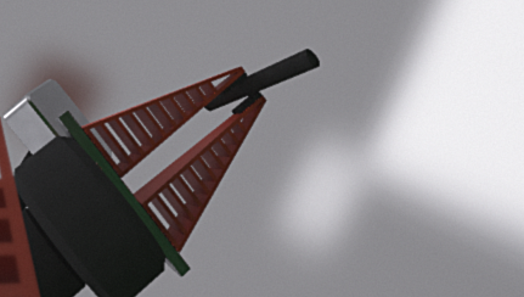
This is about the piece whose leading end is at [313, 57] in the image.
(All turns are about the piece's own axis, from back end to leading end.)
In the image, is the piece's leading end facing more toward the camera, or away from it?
toward
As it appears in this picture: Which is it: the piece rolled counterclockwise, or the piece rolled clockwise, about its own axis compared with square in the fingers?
counterclockwise
